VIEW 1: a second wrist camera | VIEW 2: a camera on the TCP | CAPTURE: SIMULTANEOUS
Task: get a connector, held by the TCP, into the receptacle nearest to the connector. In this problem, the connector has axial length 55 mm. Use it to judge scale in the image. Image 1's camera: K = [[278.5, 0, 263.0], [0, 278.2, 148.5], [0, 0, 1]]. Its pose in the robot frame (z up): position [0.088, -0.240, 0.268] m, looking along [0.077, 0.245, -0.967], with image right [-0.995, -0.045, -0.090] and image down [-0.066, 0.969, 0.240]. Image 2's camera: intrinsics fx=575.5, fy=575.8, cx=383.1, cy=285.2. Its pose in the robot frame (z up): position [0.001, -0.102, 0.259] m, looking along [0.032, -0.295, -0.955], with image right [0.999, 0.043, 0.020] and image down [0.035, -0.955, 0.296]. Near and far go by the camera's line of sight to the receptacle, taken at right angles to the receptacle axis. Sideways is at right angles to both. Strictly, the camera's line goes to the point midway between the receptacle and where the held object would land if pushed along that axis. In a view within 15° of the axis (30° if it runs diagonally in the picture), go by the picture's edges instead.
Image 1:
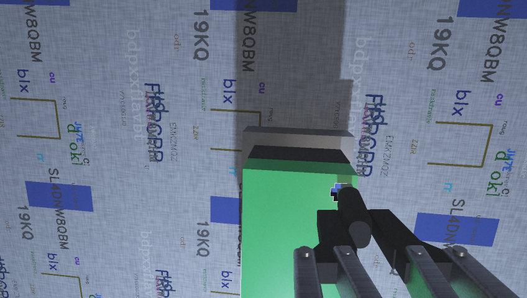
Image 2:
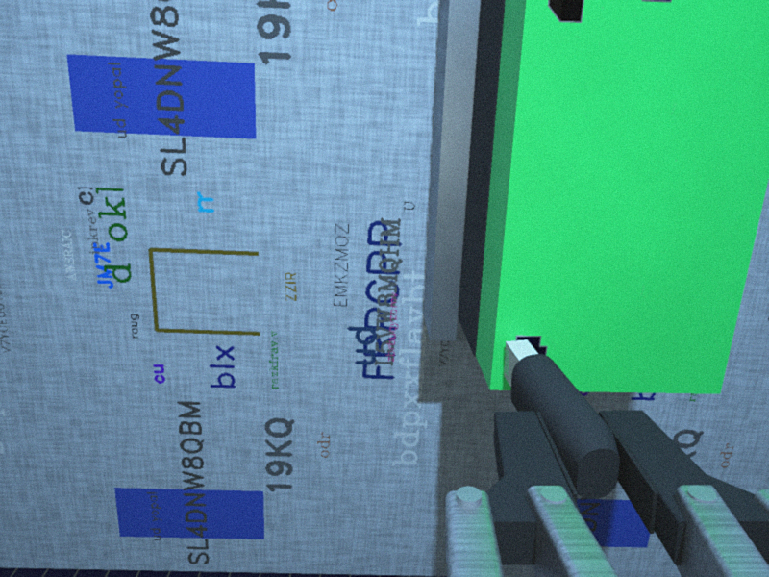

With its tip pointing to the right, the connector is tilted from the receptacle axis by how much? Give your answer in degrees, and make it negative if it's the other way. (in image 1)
+3

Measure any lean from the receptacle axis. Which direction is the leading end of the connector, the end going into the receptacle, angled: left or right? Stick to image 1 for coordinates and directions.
right

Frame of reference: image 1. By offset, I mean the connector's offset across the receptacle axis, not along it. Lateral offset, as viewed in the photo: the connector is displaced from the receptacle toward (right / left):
Right

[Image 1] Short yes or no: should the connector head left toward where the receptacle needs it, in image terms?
Yes

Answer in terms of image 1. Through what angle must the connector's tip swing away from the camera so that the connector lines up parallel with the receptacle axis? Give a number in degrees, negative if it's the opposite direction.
-5

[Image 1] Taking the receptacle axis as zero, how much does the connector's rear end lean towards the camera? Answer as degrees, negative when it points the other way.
+5

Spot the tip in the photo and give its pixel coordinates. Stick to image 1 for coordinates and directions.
(346,192)

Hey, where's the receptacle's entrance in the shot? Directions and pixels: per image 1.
(339,192)

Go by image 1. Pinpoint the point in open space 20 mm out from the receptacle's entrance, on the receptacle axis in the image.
(346,206)

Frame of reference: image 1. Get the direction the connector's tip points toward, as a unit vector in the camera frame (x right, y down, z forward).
[0.18, -0.19, 0.96]

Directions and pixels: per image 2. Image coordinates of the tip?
(515,357)

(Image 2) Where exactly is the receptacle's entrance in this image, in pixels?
(526,354)

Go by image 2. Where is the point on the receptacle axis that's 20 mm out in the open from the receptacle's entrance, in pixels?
(545,385)

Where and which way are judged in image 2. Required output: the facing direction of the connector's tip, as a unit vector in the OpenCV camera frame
[-0.11, -0.34, 0.93]

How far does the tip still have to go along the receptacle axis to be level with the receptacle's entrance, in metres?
0.0007 m

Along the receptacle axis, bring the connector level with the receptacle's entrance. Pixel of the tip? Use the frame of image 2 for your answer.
(514,356)

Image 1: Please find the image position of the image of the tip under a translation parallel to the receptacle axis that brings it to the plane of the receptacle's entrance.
(345,191)
